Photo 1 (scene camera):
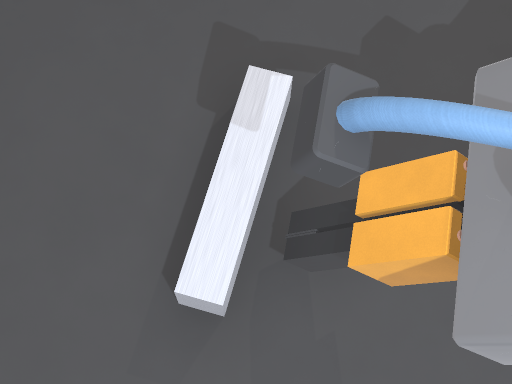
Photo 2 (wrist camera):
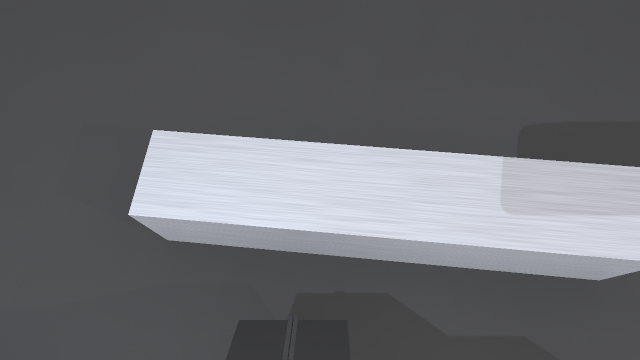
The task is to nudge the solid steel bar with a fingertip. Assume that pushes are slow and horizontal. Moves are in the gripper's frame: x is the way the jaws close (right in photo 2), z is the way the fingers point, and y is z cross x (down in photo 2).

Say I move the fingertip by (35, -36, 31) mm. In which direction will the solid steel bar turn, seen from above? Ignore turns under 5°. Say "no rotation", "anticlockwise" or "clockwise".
no rotation
